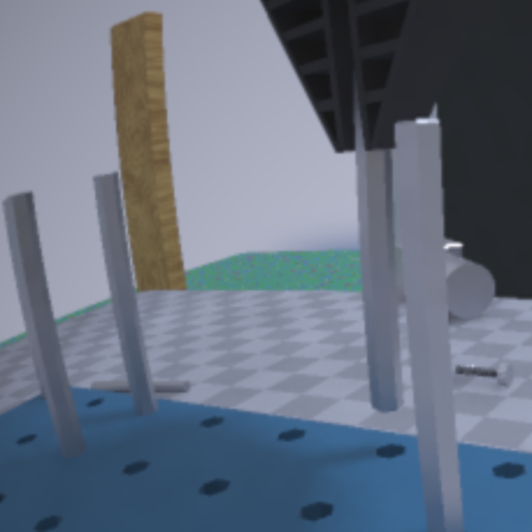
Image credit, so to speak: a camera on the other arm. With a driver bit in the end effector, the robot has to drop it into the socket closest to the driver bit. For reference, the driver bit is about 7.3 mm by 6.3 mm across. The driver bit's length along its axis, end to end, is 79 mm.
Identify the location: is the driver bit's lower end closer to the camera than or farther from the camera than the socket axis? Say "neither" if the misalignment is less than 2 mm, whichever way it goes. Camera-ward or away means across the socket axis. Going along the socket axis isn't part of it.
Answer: neither
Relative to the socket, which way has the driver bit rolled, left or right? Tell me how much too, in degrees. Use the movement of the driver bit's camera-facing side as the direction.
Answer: Hard to tell from this view: probably between 44.0° left and 11.0° left. A closer look or another angle would help.
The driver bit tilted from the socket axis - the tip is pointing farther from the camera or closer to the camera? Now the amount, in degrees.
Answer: 0.7° closer
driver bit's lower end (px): [387, 407]
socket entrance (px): [390, 451]
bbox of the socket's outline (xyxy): [375, 444, 405, 458]
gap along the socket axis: 10.3 mm
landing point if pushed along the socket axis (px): [392, 449]
